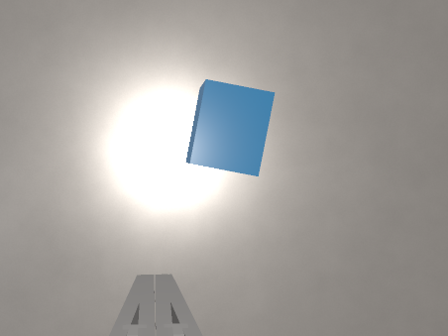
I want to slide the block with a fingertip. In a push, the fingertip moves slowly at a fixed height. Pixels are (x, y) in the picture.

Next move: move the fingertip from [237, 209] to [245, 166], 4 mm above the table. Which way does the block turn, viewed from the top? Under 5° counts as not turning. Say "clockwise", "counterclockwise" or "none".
counterclockwise
